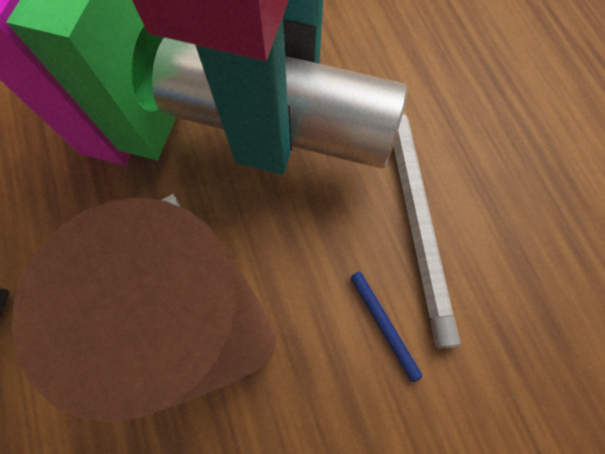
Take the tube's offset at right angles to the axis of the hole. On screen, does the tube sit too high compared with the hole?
No
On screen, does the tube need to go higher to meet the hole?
Yes
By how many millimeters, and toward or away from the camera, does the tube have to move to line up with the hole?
2 mm toward the camera.
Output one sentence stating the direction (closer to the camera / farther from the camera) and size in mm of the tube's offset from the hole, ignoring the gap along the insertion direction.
The tube is 2 mm farther from the camera.
